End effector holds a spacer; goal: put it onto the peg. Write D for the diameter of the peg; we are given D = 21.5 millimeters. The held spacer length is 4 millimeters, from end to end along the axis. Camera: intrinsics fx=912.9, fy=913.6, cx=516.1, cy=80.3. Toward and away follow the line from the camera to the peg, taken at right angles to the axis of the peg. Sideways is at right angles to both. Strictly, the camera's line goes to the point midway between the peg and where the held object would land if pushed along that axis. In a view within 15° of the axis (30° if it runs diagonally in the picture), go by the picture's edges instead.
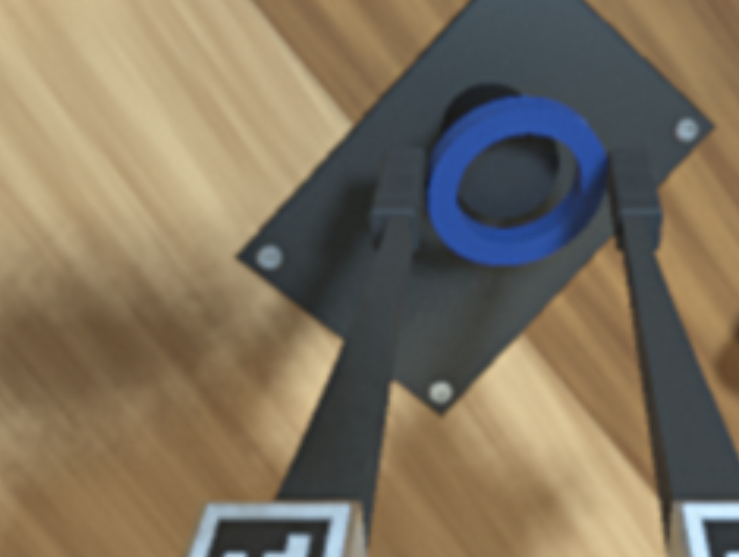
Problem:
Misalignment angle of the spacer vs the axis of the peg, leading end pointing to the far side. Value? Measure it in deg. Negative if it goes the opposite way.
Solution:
-17
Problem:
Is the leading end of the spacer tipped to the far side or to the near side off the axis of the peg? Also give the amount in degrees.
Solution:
near side, 17°
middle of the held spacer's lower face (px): (514, 176)
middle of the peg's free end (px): (504, 164)
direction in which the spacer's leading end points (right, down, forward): [-0.25, -0.44, 0.86]
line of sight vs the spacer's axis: 36°
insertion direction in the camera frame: [-0.14, -0.18, 0.97]
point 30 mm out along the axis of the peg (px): (527, 215)
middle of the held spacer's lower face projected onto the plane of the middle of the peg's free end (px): (508, 163)
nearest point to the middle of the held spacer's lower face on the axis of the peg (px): (510, 176)
